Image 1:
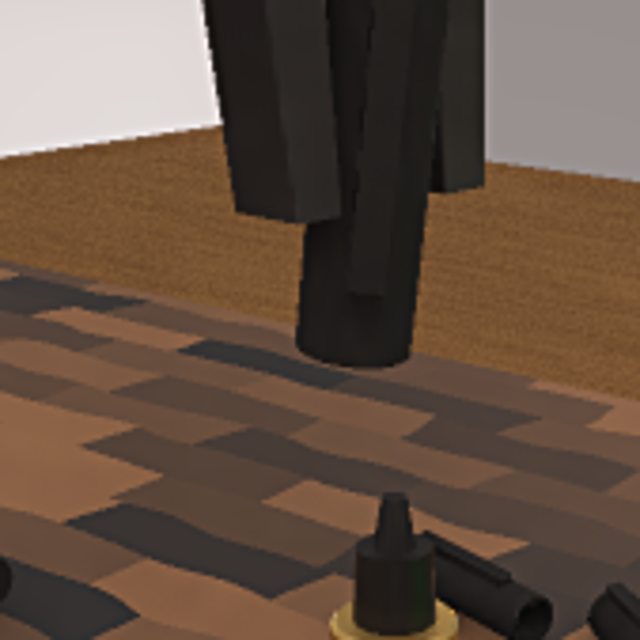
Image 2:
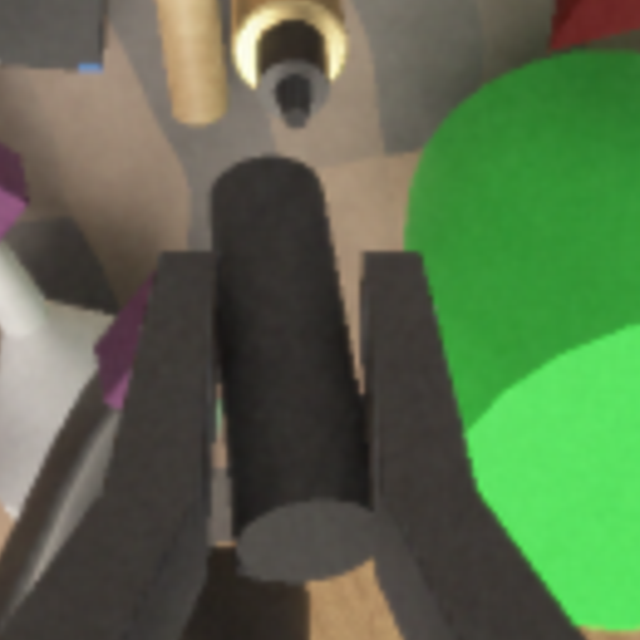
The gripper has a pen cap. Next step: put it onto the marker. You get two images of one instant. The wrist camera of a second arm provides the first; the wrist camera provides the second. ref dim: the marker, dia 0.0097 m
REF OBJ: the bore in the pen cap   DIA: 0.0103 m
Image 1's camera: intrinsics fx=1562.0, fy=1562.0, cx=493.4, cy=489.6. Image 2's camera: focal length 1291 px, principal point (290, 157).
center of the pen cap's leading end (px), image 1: (353, 350)
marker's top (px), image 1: (394, 496)
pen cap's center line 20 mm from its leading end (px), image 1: (371, 163)
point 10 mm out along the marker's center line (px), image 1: (394, 410)
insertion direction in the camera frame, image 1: [-0.02, 0.93, 0.36]
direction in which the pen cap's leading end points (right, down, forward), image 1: [-0.13, 0.92, 0.38]
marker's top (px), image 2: (296, 119)
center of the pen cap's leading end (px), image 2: (266, 197)
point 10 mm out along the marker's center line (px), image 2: (300, 170)
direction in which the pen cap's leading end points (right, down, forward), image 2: [-0.10, -0.66, 0.74]
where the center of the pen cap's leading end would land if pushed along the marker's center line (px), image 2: (261, 106)
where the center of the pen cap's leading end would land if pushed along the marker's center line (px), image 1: (354, 499)
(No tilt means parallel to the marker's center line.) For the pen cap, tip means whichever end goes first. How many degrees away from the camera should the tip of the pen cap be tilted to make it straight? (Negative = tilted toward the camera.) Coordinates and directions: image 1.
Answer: -2°
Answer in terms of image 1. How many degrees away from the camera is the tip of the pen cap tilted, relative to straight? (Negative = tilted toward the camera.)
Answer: 2°
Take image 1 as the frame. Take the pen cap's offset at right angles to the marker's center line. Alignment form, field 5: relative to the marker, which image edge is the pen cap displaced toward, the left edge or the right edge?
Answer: Left edge
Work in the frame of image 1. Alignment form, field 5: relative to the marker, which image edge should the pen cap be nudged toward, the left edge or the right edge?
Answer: Right edge
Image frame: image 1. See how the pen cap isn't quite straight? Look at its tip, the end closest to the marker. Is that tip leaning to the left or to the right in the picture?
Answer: Left
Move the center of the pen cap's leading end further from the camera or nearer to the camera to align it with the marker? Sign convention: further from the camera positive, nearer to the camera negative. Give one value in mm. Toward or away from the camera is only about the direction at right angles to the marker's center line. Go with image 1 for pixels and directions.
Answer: 0.9
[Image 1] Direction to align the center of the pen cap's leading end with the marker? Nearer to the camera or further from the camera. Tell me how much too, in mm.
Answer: 0.9 mm further
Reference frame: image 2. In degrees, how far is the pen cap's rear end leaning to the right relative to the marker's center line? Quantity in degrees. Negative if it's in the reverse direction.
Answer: 3
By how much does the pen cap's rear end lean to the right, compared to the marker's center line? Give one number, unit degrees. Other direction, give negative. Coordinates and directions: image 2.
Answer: 3
